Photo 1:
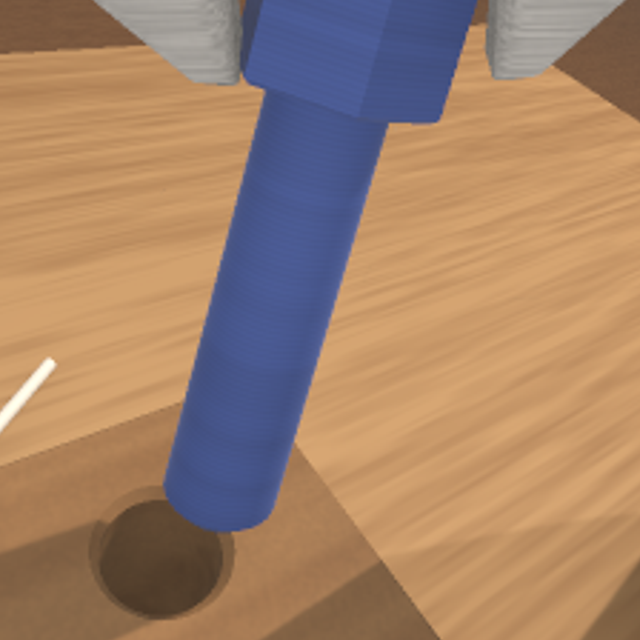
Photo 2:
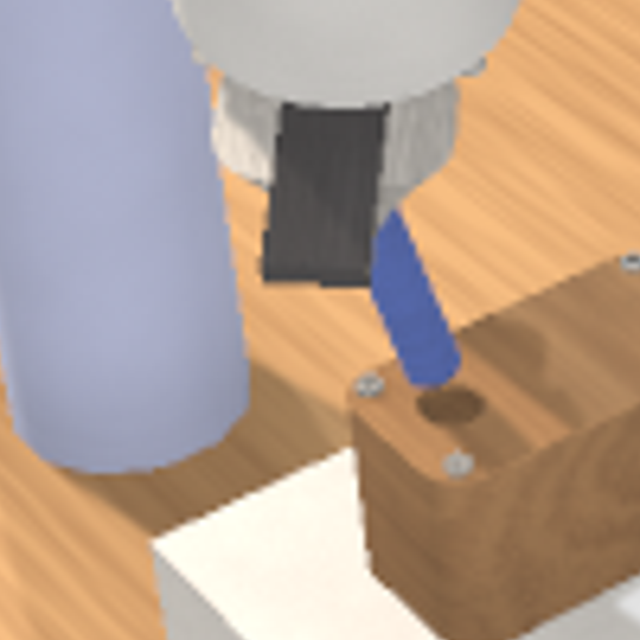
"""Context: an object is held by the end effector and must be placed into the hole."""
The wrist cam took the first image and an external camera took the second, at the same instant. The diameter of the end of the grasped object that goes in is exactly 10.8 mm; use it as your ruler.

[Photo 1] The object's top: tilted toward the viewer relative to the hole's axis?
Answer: no
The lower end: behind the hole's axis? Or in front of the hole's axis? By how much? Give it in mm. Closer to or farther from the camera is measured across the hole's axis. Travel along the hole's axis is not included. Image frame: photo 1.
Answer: 3.3 mm behind
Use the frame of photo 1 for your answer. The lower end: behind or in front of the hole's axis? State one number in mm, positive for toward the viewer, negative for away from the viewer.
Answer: -3.3
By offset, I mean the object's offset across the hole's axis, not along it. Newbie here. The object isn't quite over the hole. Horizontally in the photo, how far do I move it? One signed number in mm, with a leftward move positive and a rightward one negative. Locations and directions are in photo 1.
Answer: +3.5 mm
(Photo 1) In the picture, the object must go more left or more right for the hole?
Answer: More left
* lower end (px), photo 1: (216, 502)
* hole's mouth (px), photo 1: (163, 548)
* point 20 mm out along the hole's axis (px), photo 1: (207, 399)
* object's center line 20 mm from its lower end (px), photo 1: (268, 317)
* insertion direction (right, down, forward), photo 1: [-0.28, 0.85, 0.46]
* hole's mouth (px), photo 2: (452, 403)
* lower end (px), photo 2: (437, 374)
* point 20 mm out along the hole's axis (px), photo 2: (443, 316)
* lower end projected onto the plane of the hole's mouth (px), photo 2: (438, 390)
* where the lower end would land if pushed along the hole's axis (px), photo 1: (207, 528)
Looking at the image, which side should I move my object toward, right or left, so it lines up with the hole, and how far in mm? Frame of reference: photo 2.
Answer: Right, 2.2 mm
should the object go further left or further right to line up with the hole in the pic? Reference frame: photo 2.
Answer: further right
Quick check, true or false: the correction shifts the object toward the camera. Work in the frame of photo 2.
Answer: True
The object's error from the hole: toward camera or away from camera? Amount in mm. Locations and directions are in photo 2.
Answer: Away from camera, 4.2 mm.
